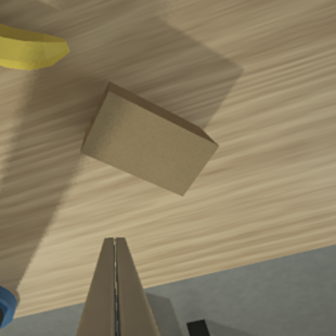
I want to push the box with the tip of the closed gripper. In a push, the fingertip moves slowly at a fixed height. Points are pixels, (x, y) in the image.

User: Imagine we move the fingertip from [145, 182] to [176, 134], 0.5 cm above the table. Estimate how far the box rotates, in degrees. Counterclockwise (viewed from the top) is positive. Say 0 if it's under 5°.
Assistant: 44

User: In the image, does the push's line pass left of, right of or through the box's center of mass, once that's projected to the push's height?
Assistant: Right of it

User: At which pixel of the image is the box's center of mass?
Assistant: [145, 138]
